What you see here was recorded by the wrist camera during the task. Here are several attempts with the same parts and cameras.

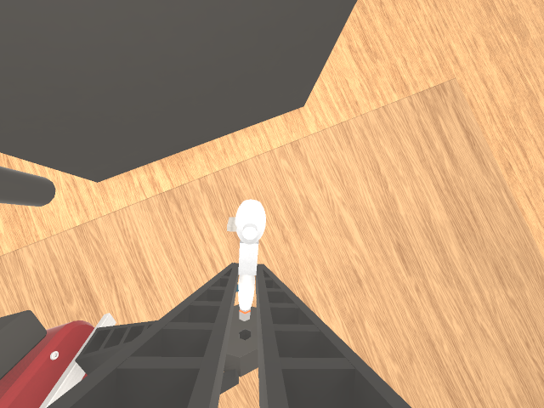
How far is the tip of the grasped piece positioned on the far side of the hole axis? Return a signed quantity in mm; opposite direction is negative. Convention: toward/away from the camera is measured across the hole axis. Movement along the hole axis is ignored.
-0.1
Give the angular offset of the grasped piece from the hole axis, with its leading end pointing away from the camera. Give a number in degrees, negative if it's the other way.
+2
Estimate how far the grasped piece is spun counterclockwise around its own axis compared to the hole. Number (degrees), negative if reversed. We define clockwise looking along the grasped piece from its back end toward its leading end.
-4
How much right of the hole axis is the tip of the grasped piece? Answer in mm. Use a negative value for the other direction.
0.0
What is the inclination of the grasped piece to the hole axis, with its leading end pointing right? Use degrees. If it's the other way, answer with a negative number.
-4
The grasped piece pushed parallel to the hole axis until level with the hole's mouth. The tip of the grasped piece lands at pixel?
(245, 334)
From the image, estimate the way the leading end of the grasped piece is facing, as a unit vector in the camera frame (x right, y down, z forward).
[-0.09, 0.93, 0.36]

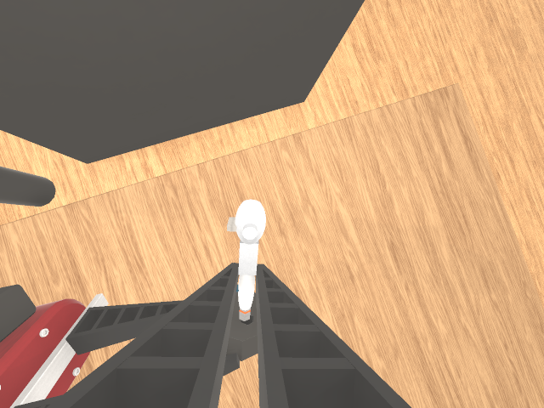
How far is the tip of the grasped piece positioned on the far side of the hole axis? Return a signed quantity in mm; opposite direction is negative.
-0.9
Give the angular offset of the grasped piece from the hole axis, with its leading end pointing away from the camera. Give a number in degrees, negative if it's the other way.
0
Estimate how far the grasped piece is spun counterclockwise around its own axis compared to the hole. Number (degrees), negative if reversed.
-5
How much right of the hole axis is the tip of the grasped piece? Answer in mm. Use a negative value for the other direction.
-1.8
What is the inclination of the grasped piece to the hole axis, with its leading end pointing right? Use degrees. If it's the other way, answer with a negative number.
0
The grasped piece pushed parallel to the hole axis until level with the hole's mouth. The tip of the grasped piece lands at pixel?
(244, 320)
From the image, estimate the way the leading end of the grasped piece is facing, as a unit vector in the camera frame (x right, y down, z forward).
[-0.09, 0.93, 0.36]

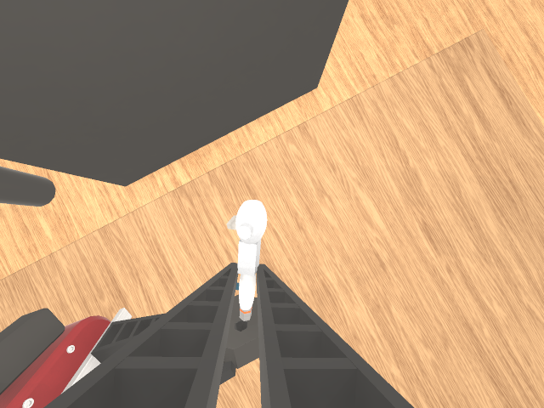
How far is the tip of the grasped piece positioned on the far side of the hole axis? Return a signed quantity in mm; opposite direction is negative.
+1.5
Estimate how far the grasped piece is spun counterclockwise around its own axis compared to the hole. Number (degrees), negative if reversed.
-14
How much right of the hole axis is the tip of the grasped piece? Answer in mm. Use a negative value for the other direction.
+3.4
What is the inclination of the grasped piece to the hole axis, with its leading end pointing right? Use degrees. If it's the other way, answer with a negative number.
-11
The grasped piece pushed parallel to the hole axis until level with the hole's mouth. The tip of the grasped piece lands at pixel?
(246, 321)
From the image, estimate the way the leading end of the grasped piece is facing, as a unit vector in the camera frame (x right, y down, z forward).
[-0.09, 0.93, 0.36]

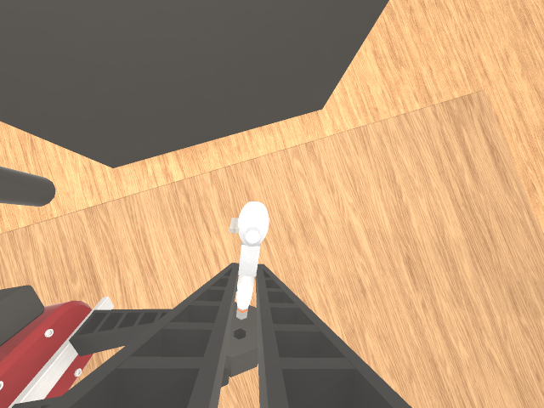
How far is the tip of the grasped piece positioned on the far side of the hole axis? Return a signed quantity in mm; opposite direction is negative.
+5.3
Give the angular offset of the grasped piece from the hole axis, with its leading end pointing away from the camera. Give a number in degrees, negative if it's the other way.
+4
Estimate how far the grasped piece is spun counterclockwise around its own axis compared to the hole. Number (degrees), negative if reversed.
0
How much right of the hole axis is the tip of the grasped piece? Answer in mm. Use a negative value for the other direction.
+0.4
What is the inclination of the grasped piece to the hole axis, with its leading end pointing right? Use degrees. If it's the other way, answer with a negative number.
-3
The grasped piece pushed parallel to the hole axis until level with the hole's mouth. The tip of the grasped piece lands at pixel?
(241, 325)
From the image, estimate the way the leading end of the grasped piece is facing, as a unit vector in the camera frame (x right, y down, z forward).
[-0.14, 0.91, 0.39]

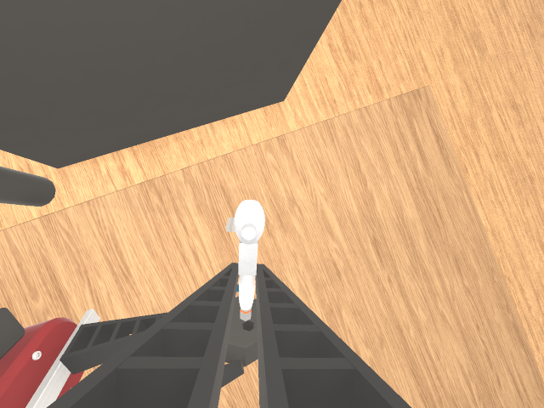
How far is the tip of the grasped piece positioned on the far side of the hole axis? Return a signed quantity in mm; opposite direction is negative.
-2.9
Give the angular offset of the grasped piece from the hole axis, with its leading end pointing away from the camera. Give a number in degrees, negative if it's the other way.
0
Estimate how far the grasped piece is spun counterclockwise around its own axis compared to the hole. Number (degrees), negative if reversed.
-10
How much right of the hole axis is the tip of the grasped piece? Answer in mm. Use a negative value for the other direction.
-2.1
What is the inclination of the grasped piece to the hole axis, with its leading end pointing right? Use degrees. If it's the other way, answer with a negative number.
0
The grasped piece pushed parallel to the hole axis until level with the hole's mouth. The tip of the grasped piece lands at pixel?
(244, 329)
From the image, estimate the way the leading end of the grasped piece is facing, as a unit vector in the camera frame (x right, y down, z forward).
[-0.07, 0.93, 0.36]

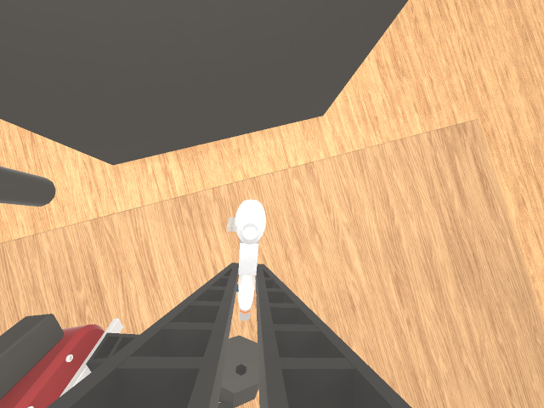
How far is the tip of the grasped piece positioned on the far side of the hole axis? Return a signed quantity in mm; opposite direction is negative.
-2.3
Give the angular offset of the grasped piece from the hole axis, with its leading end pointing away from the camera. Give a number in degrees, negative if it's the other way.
0
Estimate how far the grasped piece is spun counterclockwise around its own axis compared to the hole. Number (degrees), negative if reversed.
+1
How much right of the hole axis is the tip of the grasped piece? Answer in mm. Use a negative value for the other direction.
-2.2
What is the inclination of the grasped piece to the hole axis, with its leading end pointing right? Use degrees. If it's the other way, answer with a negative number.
+3
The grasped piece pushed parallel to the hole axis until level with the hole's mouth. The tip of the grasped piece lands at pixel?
(237, 372)
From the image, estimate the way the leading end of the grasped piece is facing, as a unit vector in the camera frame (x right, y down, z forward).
[-0.09, 0.93, 0.36]

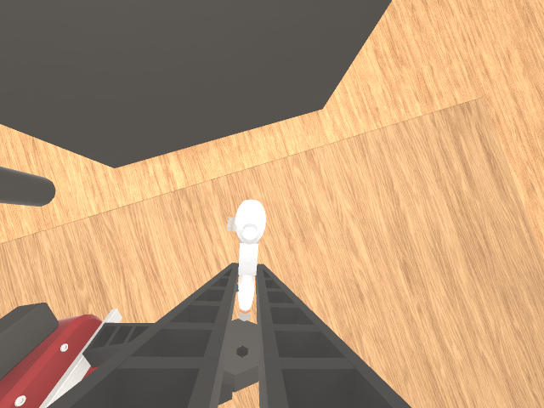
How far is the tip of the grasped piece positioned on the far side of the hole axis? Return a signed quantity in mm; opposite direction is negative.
0.0
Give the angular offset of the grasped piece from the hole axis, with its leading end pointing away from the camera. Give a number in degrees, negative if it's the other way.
0
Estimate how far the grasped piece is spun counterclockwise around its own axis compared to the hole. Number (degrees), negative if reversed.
0
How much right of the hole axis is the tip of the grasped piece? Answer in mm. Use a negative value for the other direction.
0.0
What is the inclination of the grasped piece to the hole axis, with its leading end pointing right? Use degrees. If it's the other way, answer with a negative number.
0
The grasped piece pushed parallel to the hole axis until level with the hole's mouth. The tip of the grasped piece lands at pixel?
(242, 351)
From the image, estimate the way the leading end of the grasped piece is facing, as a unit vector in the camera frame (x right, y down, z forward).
[-0.09, 0.93, 0.36]

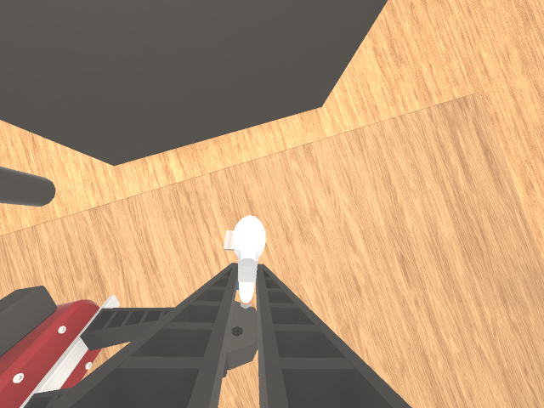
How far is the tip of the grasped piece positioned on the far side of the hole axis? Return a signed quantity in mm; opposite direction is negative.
+3.8
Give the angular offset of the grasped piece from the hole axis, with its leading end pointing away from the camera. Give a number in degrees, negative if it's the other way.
+20
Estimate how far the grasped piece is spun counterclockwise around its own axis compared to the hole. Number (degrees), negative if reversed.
0
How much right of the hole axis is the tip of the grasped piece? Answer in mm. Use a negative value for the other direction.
+4.6
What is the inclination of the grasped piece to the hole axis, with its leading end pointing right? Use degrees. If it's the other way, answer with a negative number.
+1
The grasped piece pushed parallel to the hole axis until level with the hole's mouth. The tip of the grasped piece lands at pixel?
(244, 325)
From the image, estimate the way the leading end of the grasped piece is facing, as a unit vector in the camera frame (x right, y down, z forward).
[-0.10, 0.75, 0.65]
